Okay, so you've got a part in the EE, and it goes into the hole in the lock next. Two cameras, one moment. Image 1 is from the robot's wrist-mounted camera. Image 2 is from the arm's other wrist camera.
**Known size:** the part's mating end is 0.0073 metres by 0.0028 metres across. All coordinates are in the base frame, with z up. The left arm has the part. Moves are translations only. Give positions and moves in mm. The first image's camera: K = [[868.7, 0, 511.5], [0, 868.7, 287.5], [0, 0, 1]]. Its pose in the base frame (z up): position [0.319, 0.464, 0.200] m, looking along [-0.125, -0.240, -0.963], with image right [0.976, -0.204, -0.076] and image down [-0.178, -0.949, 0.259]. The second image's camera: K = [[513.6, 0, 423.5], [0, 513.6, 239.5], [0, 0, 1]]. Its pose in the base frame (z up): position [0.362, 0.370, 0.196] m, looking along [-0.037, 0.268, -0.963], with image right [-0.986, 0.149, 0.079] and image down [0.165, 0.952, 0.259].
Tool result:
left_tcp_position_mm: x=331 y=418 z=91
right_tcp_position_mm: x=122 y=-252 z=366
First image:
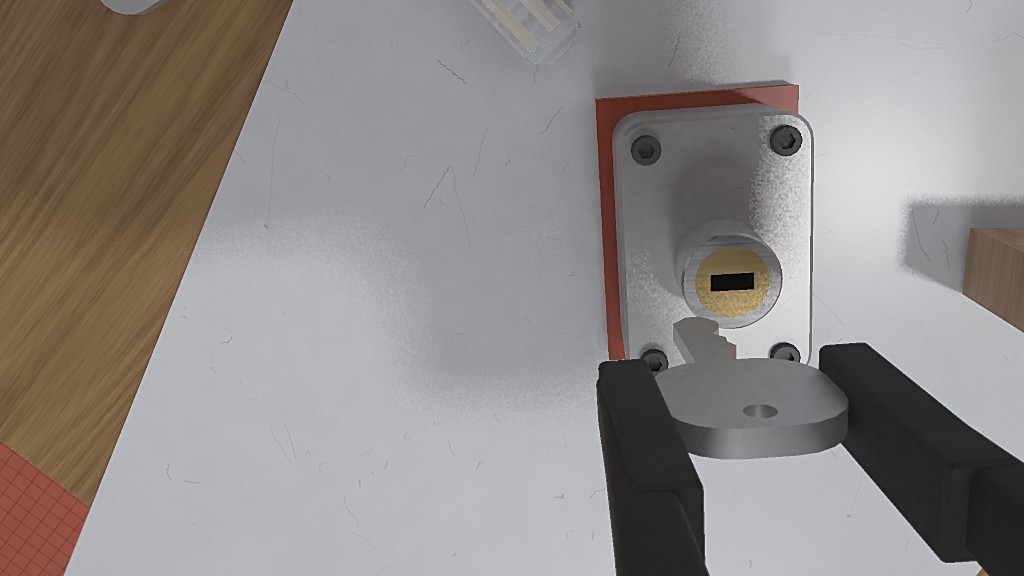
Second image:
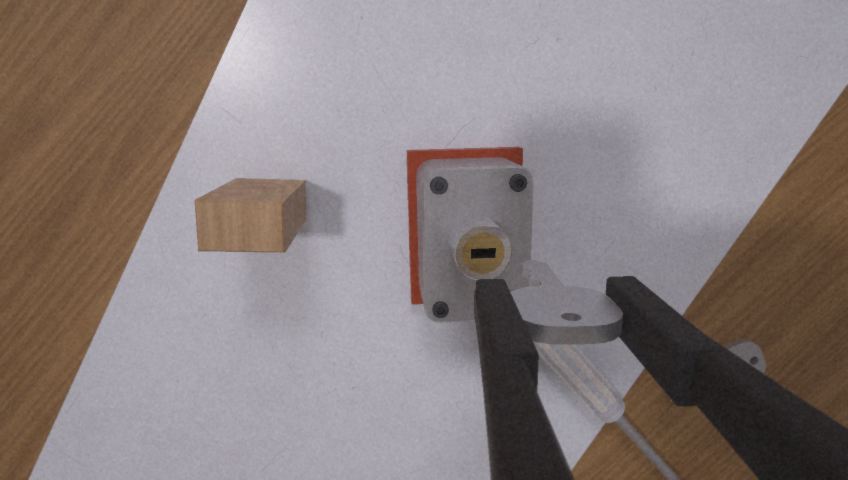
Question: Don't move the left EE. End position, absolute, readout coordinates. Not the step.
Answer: x=331 y=418 z=91

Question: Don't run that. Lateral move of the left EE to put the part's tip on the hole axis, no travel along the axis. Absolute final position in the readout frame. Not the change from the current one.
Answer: x=341 y=419 z=91
